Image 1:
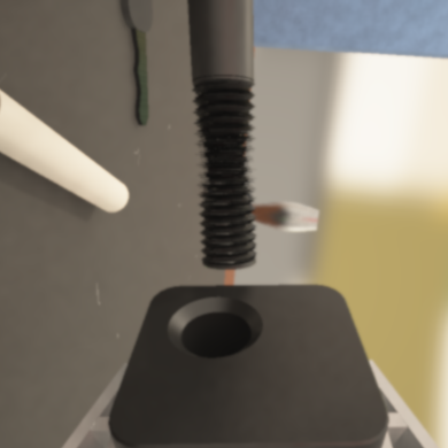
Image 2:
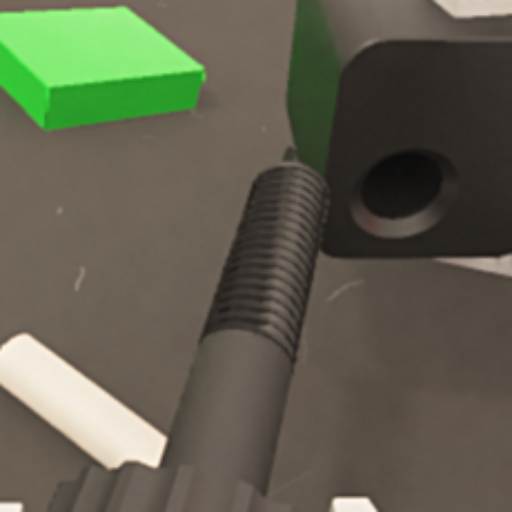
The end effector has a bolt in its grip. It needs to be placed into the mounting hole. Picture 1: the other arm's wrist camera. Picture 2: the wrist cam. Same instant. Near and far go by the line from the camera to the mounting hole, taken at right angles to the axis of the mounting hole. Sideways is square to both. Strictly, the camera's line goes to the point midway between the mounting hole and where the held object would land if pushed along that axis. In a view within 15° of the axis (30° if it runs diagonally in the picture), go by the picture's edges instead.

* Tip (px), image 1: (229, 263)
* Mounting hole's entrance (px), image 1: (215, 324)
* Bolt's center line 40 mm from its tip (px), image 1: (222, 51)
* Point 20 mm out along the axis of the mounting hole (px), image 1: (208, 219)
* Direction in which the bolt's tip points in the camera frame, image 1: [0.02, 0.96, 0.29]
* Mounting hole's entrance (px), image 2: (404, 195)
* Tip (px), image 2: (290, 193)
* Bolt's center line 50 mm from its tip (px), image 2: (213, 473)
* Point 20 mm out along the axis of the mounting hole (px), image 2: (436, 283)
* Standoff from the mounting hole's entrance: 2 mm
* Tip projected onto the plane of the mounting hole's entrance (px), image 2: (288, 185)
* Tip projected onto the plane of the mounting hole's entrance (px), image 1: (229, 271)
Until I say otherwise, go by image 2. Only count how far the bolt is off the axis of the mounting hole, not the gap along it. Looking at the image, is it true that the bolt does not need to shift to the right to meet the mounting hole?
No
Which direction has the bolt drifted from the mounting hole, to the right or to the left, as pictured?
It has drifted to the left.
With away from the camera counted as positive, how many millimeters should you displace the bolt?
8 mm
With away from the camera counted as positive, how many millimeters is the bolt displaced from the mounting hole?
-8 mm
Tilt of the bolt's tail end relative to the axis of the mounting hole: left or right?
Left
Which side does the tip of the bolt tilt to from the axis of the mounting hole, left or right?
Right
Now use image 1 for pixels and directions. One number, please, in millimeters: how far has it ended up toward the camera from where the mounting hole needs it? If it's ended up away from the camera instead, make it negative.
-18 mm
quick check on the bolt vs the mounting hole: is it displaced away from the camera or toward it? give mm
away from the camera, 18 mm
